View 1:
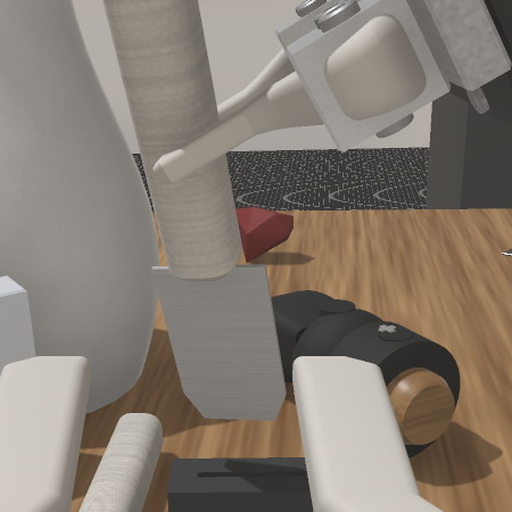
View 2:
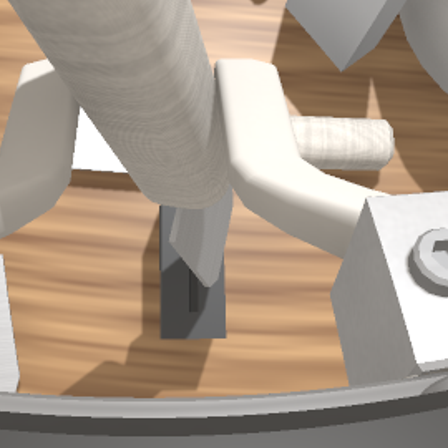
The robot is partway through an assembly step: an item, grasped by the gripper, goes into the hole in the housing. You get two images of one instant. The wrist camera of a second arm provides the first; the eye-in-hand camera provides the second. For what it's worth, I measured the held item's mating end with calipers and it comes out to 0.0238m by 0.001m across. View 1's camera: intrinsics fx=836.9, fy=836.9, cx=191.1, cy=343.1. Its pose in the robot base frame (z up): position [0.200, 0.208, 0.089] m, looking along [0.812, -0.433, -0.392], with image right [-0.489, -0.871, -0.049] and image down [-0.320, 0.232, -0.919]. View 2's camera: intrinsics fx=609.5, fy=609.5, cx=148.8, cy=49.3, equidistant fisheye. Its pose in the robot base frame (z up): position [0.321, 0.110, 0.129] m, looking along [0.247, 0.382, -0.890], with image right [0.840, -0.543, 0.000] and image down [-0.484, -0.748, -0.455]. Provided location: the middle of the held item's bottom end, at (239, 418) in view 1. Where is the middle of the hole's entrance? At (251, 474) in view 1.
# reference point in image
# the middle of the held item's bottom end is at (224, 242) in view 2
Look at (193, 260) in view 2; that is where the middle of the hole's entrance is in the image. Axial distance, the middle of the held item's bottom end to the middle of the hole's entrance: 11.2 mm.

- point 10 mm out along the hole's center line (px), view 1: (250, 436)
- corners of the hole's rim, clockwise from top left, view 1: (197, 472), (305, 471), (305, 476), (196, 477)
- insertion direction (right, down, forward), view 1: [0.05, 0.92, 0.39]
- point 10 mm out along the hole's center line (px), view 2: (196, 254)
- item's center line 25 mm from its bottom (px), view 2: (206, 205)
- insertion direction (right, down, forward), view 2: [0.00, 0.46, 0.89]
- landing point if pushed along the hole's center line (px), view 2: (218, 249)
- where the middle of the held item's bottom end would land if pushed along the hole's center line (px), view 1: (240, 460)
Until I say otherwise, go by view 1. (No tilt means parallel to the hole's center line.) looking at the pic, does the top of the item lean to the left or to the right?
left
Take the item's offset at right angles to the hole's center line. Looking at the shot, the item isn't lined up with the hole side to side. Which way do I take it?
Right
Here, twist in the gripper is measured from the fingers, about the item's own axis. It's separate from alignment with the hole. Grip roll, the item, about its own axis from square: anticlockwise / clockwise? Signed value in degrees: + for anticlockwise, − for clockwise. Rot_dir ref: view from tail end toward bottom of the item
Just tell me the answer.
-14
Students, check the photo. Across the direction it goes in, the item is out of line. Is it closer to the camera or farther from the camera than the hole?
Farther
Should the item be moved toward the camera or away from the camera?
toward the camera
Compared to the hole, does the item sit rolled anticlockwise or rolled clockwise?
clockwise
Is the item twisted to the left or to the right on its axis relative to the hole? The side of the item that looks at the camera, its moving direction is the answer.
left
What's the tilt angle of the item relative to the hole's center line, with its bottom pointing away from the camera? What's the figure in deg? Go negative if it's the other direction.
14
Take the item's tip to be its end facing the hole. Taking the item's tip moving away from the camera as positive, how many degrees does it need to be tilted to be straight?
-14°
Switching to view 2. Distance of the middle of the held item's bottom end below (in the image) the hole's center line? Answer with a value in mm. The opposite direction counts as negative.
-2.4
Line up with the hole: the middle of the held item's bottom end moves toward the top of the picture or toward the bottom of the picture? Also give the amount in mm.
2.4 mm down
